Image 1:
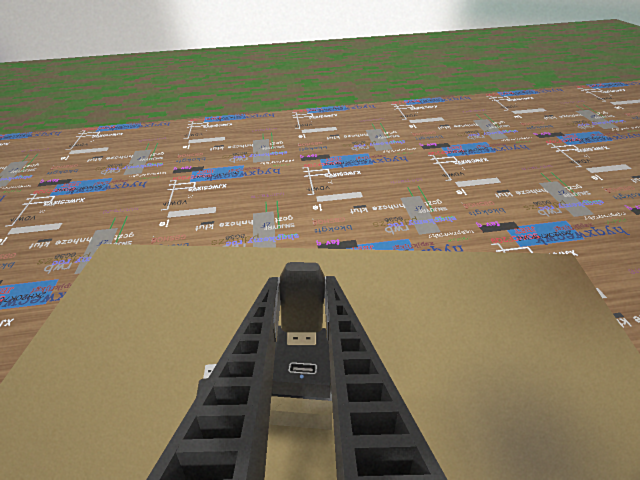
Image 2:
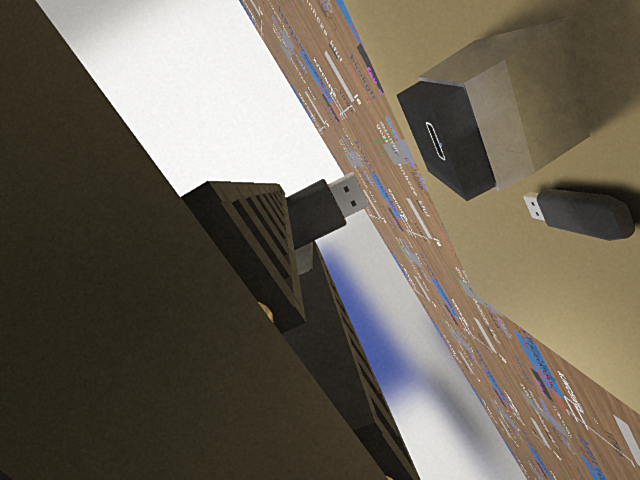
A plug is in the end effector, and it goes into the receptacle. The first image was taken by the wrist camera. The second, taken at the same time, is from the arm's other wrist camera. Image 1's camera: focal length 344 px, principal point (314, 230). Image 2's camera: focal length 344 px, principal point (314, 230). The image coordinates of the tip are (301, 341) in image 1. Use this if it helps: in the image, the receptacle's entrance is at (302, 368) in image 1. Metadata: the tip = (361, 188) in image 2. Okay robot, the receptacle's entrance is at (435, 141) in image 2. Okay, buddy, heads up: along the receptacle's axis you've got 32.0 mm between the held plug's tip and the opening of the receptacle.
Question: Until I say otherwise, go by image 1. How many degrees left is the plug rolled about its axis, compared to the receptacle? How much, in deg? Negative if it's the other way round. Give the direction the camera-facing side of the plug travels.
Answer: -6

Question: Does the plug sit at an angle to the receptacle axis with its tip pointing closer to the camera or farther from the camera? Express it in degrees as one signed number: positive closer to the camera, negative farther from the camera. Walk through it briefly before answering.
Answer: If it were straight, the plug would be seen about 41° from end-on
It's seen about 41° from end-on
Its back end leans 41 - 41 = 0°
Final answer: 0

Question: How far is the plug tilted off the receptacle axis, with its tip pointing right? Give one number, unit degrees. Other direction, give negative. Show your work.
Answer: Tip at (301, 341)
30 mm back along its center line: (302, 293)
If it were straight, that would be at (299, 294)
The difference has a component of 2.7 px right
At about 2.3 px/mm, that's 2.7 / 2.3 = 1.2 mm
Its back end leans asin(1.2 / 30) = 2° that way, so its tip points left
Final answer: -2

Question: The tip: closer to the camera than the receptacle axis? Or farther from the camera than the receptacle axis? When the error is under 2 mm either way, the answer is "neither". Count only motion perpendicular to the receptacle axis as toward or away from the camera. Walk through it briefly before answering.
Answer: Image 1: tip at (301, 341), receptacle at (302, 368)
Image 2: tip at (361, 188), receptacle at (435, 141)
Let g be the gap along the axis, d the offset away from image 1's camera, and s the offset to the right in image 1
s ≈ 0.1 mm
In image 1 it looks 11.8 mm out along the axis: 0.6 g + 0.8 d = 11.8
In image 2 it looks 28.8 mm out along the axis: 0.97 g + 0.24 d - 0.05 s = 28.8
Solving: g = 32.0 mm, d = -9.2 mm
Final answer: closer
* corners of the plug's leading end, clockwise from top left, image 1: (288, 338), (315, 338), (315, 345), (287, 345)
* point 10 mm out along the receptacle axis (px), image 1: (302, 356)
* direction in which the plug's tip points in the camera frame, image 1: [-0.02, 0.86, 0.51]
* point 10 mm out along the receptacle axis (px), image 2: (411, 155)
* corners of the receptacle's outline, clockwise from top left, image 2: (426, 123), (431, 125), (444, 159), (439, 155)
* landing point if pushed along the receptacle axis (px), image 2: (444, 142)
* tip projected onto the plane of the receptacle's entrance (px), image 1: (303, 383)
